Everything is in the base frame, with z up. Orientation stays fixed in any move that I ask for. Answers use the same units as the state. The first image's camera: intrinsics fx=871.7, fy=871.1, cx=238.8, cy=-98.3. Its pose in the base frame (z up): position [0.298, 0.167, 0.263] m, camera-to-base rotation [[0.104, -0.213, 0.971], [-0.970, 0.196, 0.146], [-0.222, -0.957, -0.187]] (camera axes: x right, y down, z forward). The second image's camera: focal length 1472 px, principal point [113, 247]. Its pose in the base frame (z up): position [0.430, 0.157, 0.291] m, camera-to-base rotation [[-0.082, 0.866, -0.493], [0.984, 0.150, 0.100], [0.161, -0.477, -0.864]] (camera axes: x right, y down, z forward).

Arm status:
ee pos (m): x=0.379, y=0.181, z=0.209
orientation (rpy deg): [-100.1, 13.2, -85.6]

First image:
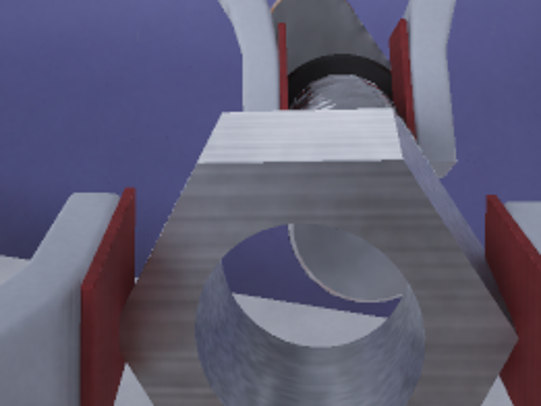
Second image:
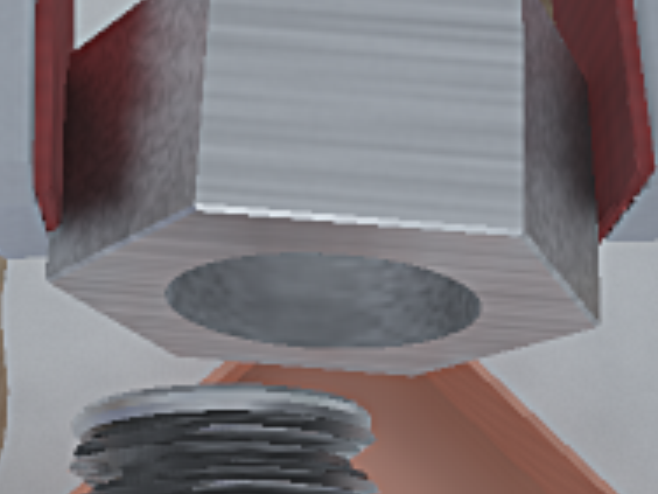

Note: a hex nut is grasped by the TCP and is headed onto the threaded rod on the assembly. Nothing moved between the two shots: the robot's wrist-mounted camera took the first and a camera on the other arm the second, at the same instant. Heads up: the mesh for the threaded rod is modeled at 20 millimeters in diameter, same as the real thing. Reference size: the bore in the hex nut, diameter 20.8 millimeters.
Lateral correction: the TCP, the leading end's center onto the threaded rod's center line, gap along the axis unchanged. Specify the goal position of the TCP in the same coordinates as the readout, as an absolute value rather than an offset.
x=0.380, y=0.174, z=0.208
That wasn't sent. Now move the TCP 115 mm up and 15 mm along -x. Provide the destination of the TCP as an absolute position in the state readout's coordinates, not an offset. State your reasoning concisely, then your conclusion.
Now at x=0.379, y=0.181, z=0.209
Move by x=-0.015, y=0.000, z=0.115
x: 0.379 - 0.015 = 0.364
y: 0.181 + 0.000 = 0.181
z: 0.209 + 0.115 = 0.324
=> x=0.364, y=0.181, z=0.324
